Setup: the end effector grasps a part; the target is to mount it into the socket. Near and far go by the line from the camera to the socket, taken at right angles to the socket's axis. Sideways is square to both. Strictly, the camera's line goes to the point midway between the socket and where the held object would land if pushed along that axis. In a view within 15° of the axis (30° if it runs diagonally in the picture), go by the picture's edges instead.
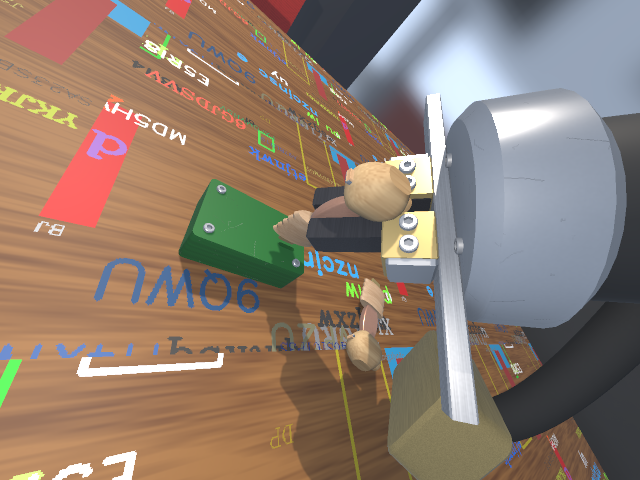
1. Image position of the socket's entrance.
[286, 246]
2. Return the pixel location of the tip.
[285, 240]
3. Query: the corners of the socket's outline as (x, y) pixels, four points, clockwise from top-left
[278, 241], [294, 248], [294, 251], [278, 245]
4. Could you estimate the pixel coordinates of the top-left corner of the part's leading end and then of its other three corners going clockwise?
[279, 235], [293, 241], [292, 244], [278, 238]
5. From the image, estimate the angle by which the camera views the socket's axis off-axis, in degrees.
47°
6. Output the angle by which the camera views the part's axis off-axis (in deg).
35°
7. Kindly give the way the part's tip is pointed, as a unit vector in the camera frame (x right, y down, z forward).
[-0.62, 0.27, 0.74]
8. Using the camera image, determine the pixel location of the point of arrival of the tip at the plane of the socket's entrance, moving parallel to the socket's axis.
[283, 242]
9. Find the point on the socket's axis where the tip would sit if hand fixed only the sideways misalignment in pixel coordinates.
[289, 244]
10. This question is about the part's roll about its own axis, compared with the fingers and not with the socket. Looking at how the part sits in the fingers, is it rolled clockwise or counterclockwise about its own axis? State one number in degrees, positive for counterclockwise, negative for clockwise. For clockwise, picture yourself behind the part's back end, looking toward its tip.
0
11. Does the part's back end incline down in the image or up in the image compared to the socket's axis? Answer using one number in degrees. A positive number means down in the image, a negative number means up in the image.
8
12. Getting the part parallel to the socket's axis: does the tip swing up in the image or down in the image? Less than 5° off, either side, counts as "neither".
Down
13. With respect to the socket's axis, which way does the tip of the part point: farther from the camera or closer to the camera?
Farther
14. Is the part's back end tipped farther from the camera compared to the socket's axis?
No
